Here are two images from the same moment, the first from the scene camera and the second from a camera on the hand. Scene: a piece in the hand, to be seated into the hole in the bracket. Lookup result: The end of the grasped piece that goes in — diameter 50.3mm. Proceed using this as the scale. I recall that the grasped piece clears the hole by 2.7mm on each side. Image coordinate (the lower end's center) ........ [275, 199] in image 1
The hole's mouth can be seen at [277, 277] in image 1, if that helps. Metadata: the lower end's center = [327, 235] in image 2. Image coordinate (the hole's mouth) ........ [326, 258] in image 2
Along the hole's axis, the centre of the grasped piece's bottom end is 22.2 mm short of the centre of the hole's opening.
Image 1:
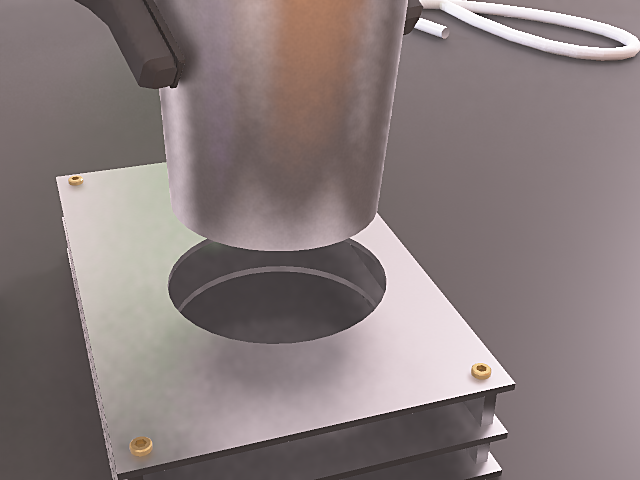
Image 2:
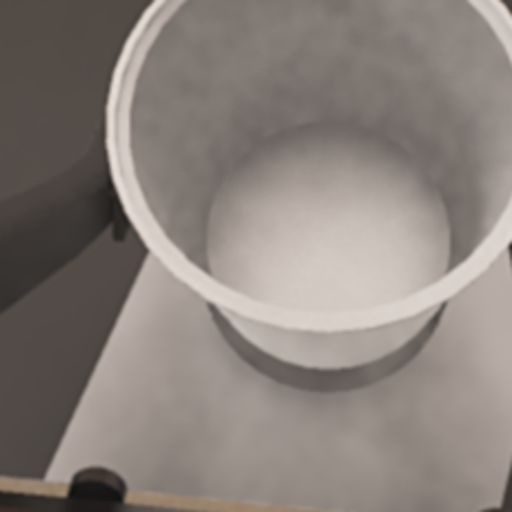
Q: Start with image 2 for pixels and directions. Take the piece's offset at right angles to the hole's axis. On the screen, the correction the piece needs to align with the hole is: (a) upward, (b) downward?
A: (a) upward
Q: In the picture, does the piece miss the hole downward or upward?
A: It misses downward in the picture.
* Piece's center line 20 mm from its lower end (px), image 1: [276, 122]
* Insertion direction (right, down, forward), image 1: [-0.01, 0.86, 0.51]
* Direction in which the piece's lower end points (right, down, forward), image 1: [-0.04, 0.87, 0.49]
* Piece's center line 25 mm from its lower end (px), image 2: [327, 195]
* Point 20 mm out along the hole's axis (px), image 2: [329, 233]
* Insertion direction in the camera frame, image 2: [-0.01, 0.48, 0.88]
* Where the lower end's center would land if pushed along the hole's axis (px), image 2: [324, 262]
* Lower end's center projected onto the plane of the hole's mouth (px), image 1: [276, 275]
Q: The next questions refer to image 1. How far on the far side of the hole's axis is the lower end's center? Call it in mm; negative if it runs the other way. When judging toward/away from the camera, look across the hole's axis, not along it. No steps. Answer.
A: 1.0
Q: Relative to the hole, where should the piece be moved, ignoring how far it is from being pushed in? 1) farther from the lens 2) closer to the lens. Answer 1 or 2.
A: 2
